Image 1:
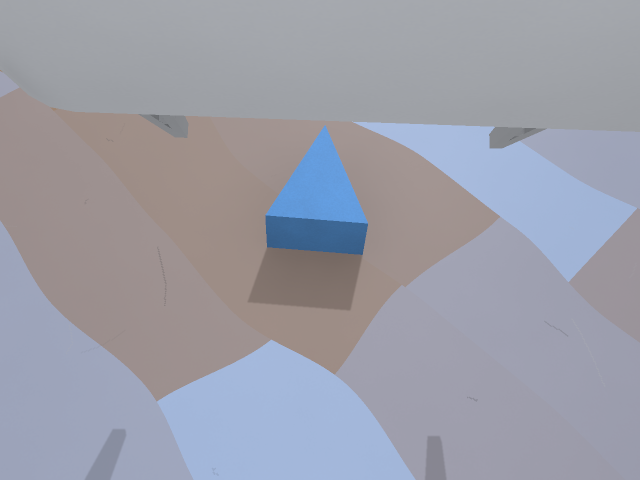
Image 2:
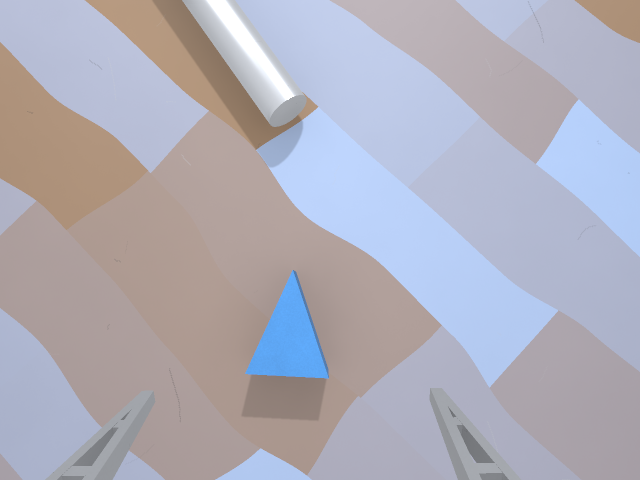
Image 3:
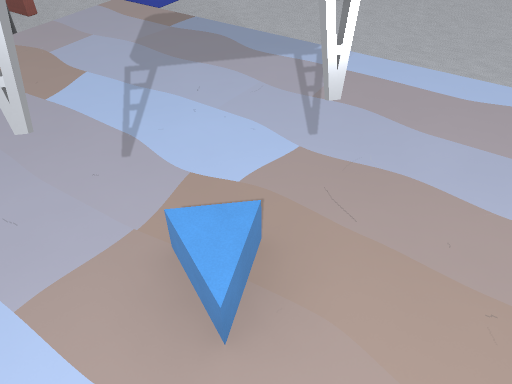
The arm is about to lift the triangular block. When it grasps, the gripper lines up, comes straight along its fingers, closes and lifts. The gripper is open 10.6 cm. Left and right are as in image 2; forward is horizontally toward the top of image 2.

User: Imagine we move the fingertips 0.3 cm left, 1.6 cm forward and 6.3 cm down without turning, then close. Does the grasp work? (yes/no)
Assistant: yes

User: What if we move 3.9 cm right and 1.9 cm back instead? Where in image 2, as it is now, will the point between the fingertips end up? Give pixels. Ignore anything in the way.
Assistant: (394, 446)

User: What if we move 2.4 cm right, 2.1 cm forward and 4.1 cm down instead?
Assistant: (347, 329)

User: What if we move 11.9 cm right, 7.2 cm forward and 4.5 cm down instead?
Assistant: (528, 228)

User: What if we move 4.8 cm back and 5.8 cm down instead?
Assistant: (300, 461)

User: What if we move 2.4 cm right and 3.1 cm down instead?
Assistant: (349, 377)

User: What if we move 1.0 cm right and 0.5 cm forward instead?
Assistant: (318, 382)

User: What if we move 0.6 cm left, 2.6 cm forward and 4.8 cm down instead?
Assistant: (288, 318)
